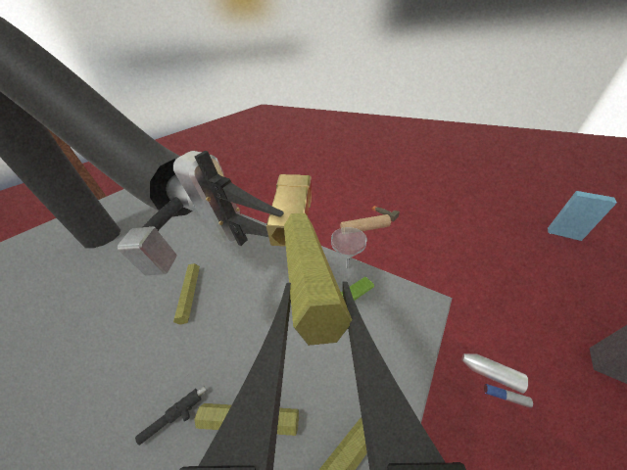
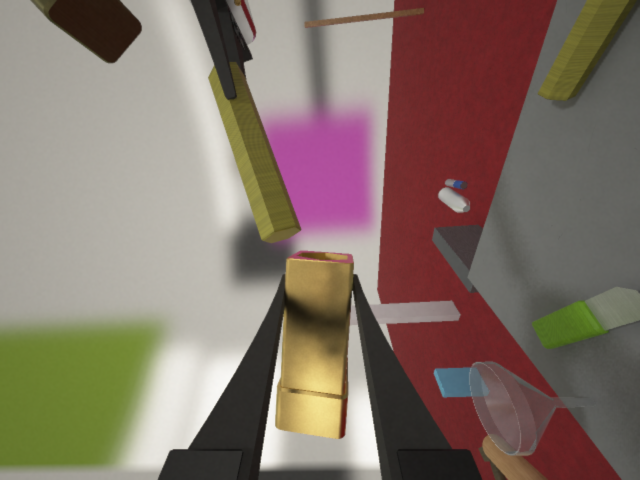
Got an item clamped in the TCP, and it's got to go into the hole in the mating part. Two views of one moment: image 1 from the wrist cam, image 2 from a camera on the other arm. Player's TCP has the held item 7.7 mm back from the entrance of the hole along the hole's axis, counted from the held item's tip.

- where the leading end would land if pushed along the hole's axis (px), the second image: (281, 249)
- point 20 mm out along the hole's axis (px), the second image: (325, 215)
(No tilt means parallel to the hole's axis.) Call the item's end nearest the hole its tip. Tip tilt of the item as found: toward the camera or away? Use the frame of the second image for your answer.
As found, the tip is tilted 18° toward the camera.
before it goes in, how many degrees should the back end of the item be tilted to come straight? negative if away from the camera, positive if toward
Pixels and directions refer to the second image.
+18°
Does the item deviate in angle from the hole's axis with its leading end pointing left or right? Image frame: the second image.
right
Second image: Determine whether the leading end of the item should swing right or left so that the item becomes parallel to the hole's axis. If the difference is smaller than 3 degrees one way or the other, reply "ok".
left
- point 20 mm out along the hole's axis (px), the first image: (282, 253)
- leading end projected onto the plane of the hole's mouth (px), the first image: (299, 218)
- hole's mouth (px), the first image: (285, 236)
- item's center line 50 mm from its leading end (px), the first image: (305, 251)
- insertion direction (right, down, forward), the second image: [-0.06, 1.00, 0.07]
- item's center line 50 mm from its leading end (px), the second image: (256, 159)
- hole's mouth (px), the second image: (323, 255)
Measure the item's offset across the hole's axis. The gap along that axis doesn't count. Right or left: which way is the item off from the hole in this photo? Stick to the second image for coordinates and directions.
It's off to the left.
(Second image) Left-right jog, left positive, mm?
-21.7 mm
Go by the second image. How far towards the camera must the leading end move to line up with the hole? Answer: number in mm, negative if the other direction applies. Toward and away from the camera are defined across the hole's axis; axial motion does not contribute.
+18.4
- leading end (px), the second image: (282, 235)
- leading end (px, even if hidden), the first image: (298, 224)
